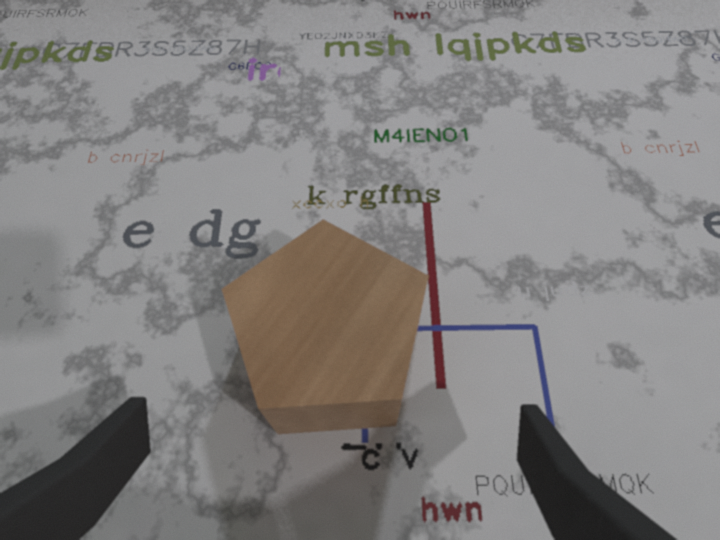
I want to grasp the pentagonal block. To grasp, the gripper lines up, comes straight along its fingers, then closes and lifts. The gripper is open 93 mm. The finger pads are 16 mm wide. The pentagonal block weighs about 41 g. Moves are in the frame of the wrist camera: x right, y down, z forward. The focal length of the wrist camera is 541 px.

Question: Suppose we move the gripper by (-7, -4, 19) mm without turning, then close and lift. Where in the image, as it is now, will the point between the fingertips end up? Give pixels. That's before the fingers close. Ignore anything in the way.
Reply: (310, 396)

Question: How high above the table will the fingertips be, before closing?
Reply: 11 mm

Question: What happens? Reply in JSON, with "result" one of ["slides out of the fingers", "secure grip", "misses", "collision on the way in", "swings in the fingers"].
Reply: {"result": "secure grip"}
